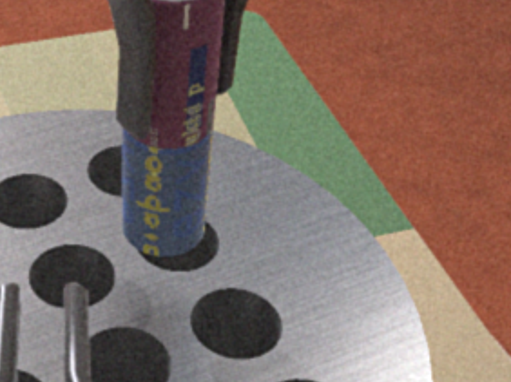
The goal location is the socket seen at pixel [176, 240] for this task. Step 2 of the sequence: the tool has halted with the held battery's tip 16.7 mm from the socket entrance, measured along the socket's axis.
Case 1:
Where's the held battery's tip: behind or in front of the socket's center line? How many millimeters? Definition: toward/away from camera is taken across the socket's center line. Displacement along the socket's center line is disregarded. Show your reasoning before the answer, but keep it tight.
Lower end at (163, 226), socket at (176, 240)
Gap along the axis ≈ 16.7 mm
Pushed straight in, it lands at (159, 276)
Its miss has a component of 37.8 px toward the viewer
Scale that way ≈ 3.08 px/mm
Offset = 37.8 / 3.08 = 12.3 mm
So: In front, 12.3 mm
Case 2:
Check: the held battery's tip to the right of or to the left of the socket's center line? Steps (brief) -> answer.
Lower end at (163, 226), socket at (176, 240)
Gap along the axis ≈ 16.7 mm
Pushed straight in, it lands at (159, 276)
Its miss has a component of 14.5 px to the left
Scale that way ≈ 4.23 px/mm
Offset = 14.5 / 4.23 = 3.4 mm
So: Left
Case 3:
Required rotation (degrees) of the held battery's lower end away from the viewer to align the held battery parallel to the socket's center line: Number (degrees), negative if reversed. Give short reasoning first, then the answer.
If it were straight, the held battery would be seen about 45° from end-on
It's seen about 43° from end-on
Its top leans 45 - 43 = 2° toward the viewer, so its lower end points away from the viewer
So: -2
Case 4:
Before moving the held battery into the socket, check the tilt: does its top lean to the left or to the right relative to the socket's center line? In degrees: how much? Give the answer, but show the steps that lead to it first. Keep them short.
Lower end at (163, 226)
50 mm back along its center line: (171, 43)
If it were straight, that would be at (178, 39)
The difference has a component of 7.0 px to the left
At about 5.38 px/mm, that's 7.0 / 5.38 = 1.3 mm
Its top leans asin(1.3 / 50) = 1° that way, so its lower end points to the right
So: Left, 1 deg
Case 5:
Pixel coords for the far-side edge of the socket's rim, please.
(179, 211)
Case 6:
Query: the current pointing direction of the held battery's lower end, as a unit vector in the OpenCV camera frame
[0.04, 0.71, 0.71]
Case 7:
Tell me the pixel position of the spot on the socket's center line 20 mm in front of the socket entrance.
(182, 179)
